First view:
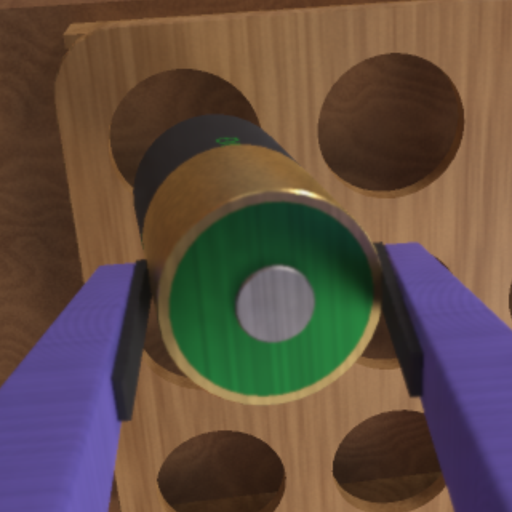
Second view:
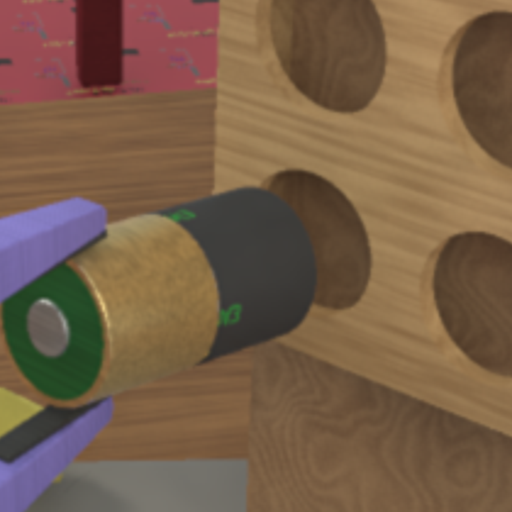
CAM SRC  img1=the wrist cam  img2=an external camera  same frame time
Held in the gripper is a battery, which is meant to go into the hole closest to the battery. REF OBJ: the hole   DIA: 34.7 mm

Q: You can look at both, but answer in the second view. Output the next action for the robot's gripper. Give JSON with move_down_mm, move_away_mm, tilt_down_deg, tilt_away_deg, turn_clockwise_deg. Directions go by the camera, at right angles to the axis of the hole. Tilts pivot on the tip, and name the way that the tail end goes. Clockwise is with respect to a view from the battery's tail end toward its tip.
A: {"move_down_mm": 1.5, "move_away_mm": 6.5, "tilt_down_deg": 8, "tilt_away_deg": 1, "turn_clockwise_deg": 0}
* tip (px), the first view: [214, 193]
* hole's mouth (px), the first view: [186, 145]
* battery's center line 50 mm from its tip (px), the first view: [259, 276]
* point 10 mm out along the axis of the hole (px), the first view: [186, 158]
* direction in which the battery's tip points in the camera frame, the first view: [-0.23, -0.30, 0.92]
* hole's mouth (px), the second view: [307, 244]
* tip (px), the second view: [259, 262]
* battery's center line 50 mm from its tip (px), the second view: [91, 315]
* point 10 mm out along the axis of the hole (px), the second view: [280, 259]
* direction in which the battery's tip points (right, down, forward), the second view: [0.73, -0.29, 0.62]
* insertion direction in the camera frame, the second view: [0.68, -0.41, 0.60]
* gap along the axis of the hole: 23 mm
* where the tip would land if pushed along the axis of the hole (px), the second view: [323, 228]
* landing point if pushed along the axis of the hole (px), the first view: [211, 160]

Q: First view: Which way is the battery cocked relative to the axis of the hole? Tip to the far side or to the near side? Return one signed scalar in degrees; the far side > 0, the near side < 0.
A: +4

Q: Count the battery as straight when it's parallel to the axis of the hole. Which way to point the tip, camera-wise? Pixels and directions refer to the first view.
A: Toward the camera.
